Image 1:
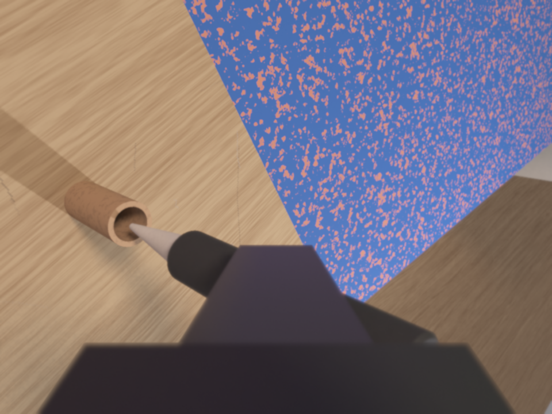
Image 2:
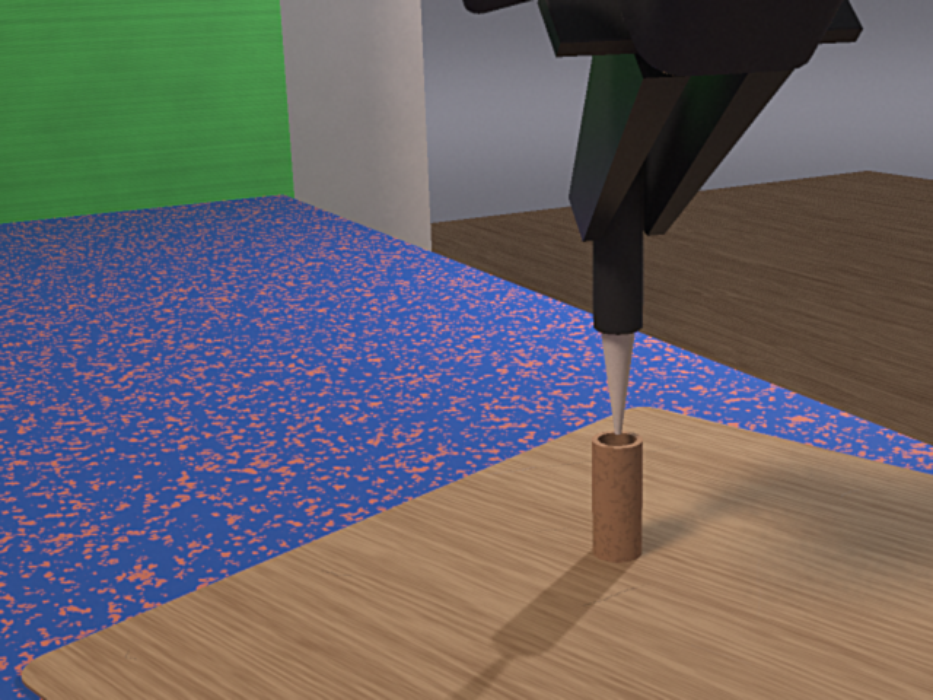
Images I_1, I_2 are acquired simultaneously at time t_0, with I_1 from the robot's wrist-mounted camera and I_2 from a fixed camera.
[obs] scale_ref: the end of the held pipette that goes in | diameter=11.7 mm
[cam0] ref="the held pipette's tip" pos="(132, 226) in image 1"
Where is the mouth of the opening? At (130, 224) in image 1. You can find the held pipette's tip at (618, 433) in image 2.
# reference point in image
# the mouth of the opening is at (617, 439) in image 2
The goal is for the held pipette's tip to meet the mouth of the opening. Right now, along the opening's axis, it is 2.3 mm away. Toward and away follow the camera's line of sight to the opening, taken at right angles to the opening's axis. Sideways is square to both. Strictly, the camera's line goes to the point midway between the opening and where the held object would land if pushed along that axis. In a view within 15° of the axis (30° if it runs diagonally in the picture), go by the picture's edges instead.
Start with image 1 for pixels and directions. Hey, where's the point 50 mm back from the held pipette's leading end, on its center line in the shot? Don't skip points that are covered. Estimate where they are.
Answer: (214, 268)
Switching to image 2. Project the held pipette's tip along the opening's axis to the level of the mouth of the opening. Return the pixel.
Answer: (618, 439)
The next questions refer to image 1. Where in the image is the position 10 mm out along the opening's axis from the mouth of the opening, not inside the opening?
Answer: (144, 230)
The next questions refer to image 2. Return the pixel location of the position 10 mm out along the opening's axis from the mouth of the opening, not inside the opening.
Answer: (617, 411)
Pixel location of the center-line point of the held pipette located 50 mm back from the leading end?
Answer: (617, 290)
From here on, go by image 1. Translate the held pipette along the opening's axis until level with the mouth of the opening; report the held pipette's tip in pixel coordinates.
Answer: (129, 224)
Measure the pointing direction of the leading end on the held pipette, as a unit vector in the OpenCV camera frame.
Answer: [-0.69, -0.21, 0.69]
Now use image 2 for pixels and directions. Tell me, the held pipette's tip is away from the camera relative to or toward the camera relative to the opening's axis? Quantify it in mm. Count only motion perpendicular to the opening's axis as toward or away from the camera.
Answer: toward, 0.5 mm
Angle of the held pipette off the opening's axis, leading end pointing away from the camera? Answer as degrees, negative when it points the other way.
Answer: 0
